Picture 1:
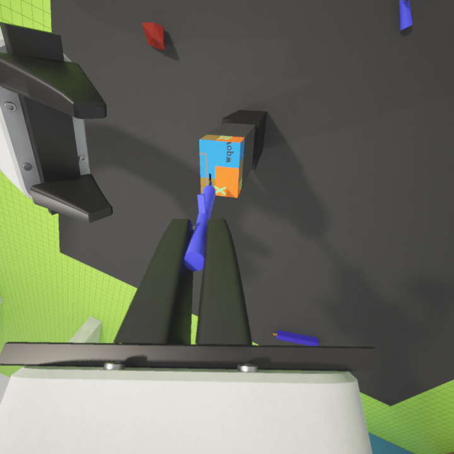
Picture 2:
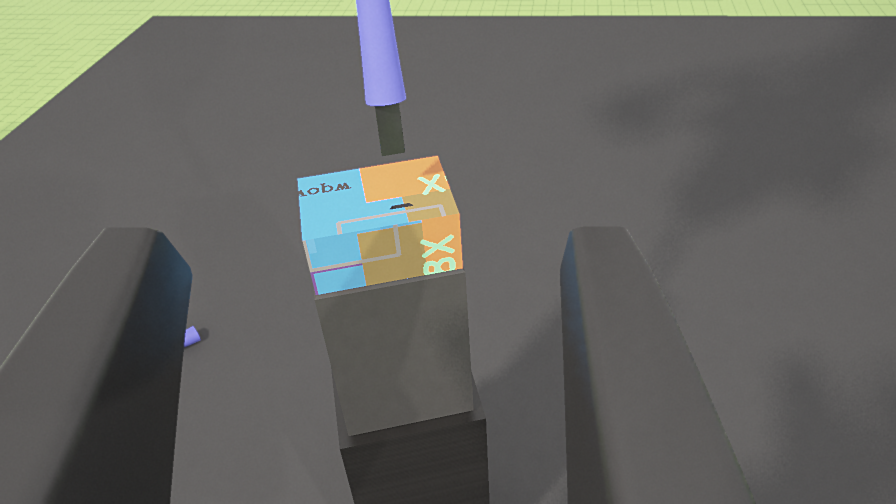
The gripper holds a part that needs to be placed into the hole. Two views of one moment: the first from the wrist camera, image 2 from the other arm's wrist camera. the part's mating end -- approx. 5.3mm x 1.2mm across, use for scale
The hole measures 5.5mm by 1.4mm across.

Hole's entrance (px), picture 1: (210, 177)
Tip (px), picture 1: (211, 184)
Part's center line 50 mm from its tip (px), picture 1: (201, 230)
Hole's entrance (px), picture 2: (401, 206)
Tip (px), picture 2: (393, 153)
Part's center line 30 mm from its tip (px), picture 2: (374, 11)
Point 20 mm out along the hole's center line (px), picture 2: (391, 127)
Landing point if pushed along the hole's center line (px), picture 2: (398, 196)
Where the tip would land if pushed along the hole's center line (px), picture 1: (216, 177)
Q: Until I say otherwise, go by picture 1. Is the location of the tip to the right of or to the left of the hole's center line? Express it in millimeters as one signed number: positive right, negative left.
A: 4
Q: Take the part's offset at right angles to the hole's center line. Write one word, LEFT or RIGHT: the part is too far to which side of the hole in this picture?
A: RIGHT
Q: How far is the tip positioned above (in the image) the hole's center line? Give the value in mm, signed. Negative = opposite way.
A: 0
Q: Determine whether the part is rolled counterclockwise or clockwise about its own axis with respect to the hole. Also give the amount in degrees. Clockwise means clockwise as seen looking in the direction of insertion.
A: Counterclockwise, 2.4 deg
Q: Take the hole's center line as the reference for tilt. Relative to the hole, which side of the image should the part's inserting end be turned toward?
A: Right
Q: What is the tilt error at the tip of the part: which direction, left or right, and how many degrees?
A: Left, 11.3°
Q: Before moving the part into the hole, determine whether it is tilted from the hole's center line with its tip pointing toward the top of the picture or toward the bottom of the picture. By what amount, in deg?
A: Up, 0.9 deg
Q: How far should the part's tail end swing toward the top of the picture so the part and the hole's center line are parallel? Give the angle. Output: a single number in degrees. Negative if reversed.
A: 0.9
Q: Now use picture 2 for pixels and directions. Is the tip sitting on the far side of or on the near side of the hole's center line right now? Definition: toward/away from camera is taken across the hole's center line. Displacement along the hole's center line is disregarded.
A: Far side
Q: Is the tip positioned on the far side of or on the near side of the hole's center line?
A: Far side
